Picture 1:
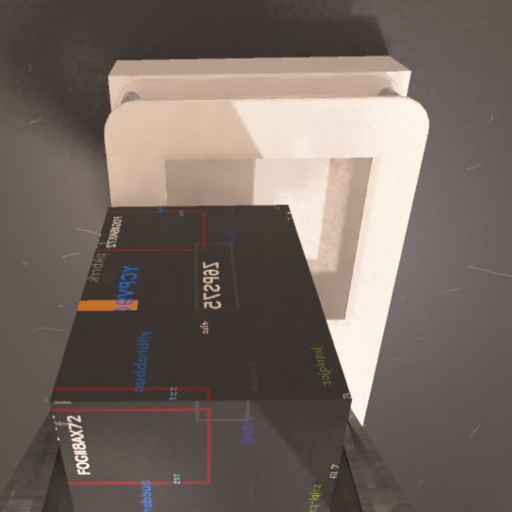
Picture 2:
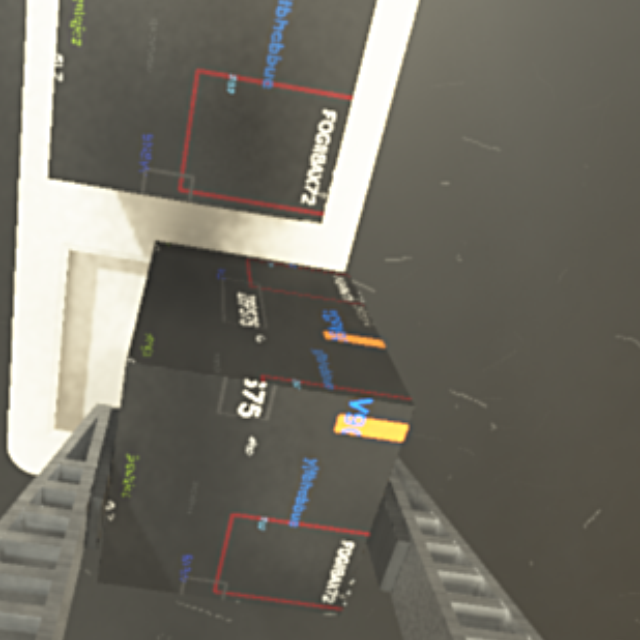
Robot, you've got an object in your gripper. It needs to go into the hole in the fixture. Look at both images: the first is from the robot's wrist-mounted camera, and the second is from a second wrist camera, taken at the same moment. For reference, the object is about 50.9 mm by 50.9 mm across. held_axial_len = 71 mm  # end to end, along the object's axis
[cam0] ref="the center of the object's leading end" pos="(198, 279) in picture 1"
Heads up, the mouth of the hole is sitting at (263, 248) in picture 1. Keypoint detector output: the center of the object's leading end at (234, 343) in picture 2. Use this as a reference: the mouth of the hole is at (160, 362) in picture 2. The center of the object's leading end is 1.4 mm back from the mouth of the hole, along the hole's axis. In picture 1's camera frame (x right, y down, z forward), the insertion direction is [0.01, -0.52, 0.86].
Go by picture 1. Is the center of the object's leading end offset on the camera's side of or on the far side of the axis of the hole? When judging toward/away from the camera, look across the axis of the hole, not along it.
far side

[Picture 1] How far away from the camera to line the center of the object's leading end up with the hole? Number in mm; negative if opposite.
-7.8

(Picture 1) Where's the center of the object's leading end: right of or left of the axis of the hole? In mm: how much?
left, 20.3 mm

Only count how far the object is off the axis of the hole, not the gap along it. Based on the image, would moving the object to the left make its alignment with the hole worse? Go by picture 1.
Yes

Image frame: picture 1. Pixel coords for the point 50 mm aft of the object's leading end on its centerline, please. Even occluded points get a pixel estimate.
(200, 407)

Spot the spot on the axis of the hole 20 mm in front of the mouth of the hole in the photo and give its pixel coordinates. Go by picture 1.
(271, 288)

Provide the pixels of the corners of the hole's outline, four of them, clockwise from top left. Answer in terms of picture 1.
(164, 161), (373, 158), (345, 321), (171, 322)

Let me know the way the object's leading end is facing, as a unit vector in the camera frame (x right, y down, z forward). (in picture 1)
[0.01, -0.52, 0.86]

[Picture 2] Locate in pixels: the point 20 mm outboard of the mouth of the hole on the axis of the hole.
(155, 397)

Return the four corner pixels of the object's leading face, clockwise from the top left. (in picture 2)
(155, 239), (347, 271), (302, 434), (131, 408)

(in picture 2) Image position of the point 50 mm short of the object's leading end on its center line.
(239, 441)

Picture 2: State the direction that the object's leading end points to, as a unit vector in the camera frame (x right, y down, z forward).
[0.03, -0.48, 0.88]

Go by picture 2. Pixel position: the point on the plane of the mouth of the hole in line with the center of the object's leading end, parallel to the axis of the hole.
(233, 341)

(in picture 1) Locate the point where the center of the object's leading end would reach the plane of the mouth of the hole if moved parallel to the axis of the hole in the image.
(198, 276)
